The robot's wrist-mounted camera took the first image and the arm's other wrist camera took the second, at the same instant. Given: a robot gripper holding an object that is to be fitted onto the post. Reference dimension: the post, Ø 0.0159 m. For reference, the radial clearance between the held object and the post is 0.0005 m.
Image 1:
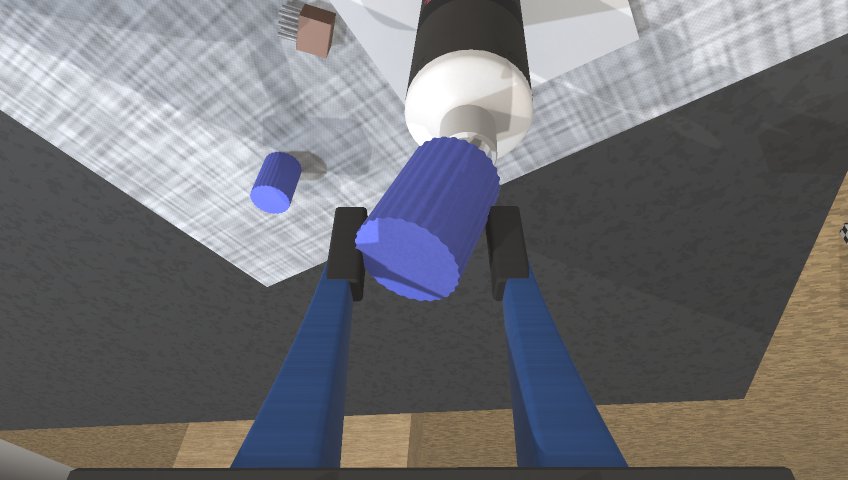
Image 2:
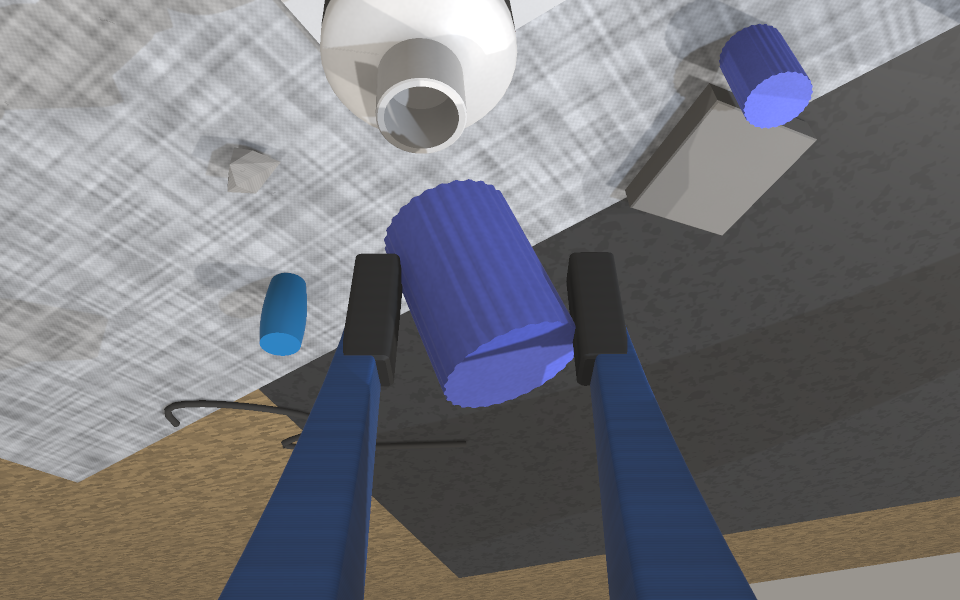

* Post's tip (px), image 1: [467, 157]
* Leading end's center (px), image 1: [454, 178]
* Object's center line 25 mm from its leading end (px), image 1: [412, 250]
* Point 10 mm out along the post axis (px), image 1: [466, 182]
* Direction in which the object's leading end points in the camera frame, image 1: [0.37, -0.65, 0.66]
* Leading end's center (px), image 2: [446, 228]
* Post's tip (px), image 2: [421, 118]
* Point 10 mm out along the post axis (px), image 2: [422, 155]
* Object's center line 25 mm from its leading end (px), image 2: [504, 348]
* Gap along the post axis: 18 mm
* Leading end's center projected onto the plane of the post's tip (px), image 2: [442, 157]
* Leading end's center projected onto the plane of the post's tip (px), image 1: [456, 129]
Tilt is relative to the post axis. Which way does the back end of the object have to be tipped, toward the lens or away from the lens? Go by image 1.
Away from the lens
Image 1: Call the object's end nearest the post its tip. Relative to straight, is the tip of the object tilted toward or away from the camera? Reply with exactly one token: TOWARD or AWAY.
AWAY
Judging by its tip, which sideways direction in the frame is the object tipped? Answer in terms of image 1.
Right
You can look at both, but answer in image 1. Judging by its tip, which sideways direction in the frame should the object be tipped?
Left
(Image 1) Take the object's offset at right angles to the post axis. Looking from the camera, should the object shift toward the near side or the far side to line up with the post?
Far side
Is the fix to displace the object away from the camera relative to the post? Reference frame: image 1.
Yes
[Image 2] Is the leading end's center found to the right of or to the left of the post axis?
Right
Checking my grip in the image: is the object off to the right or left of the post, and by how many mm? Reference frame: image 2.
Right, 3 mm
